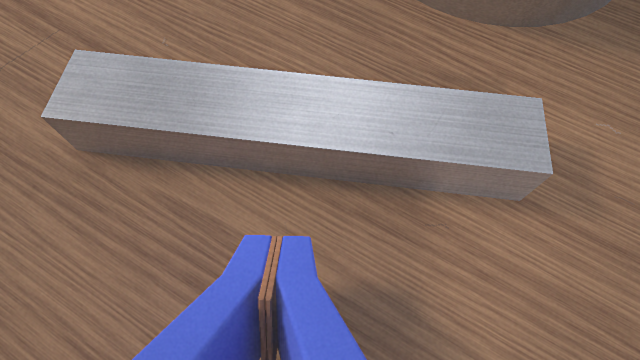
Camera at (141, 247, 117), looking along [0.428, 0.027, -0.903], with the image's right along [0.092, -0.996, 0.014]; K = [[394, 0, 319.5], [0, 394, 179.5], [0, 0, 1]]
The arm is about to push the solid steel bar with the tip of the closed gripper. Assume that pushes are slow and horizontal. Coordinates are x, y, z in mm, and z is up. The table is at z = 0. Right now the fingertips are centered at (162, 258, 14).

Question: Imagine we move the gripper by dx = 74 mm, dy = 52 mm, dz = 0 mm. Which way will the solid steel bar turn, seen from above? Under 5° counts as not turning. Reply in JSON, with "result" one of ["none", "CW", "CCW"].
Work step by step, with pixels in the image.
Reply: The push goes from (278, 271) to (157, 42).
In the image, it goes mostly up.
The center of mass is at (298, 125). Projected to the push's height, it's at (297, 117).
The push's line passes left of the center of mass.
Pushing up, left of the center of mass, turns it clockwise.
Answer: {"result": "CW"}

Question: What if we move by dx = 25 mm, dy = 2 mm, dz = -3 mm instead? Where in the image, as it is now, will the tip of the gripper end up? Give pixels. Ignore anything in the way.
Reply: (283, 188)
